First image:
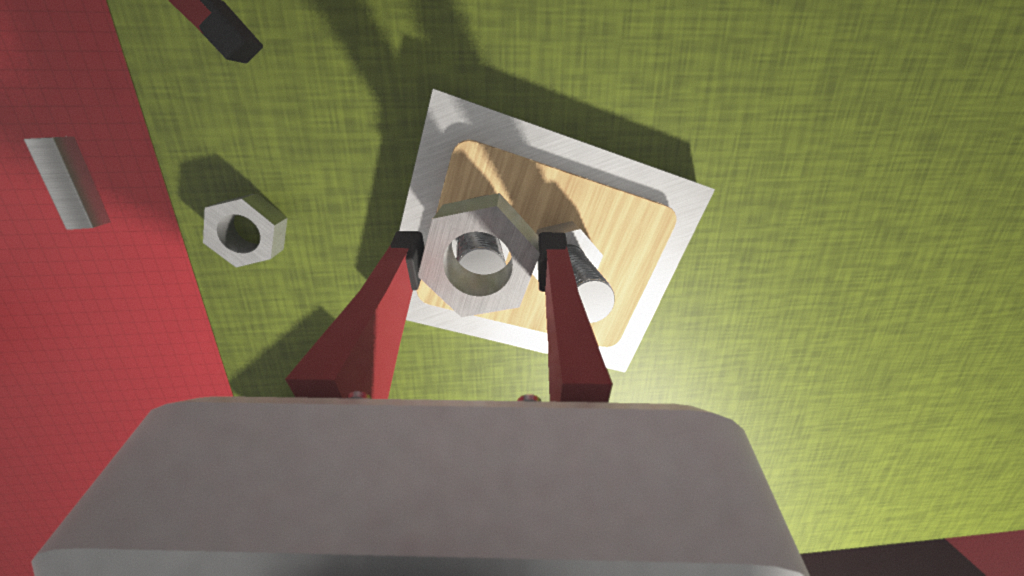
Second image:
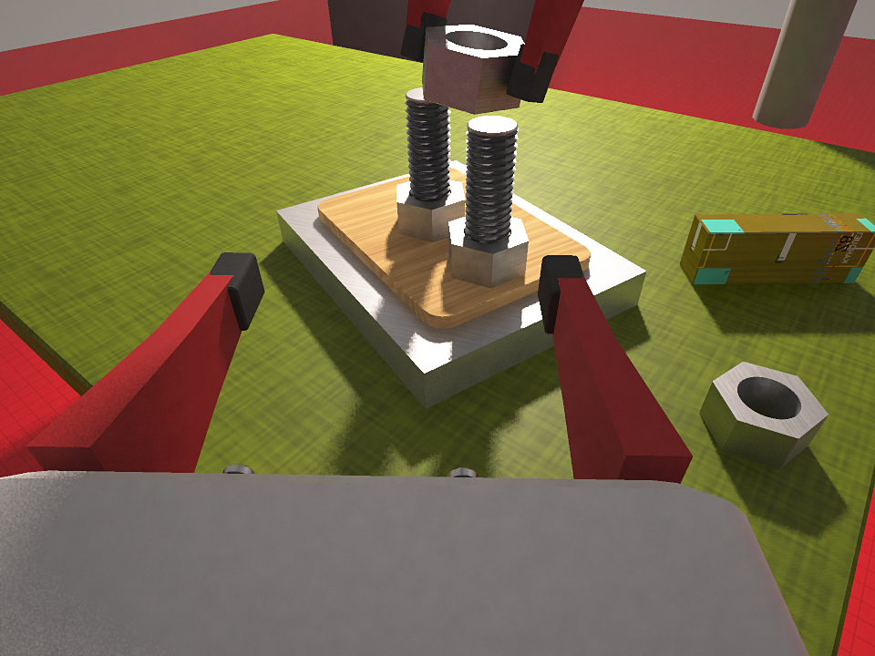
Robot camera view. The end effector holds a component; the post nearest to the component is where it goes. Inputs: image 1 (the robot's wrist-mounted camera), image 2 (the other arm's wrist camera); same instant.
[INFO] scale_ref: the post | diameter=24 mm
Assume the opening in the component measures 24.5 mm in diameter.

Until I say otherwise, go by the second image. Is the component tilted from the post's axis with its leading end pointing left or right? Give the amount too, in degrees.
7.0 deg left
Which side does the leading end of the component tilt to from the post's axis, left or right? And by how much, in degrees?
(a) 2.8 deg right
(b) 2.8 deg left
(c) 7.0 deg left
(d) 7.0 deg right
c
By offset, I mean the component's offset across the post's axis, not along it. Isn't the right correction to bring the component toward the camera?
No
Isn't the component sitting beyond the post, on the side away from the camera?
No
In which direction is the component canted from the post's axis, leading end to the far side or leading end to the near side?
Far side
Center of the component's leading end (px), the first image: (482, 246)
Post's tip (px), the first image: (481, 272)
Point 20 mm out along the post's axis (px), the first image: (483, 289)
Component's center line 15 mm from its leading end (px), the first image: (479, 259)
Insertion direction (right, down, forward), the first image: [-0.10, -0.39, 0.92]
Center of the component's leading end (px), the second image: (469, 93)
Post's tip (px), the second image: (492, 123)
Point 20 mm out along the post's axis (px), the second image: (494, 76)
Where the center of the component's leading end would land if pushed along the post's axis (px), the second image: (468, 135)
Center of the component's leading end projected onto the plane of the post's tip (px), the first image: (481, 234)
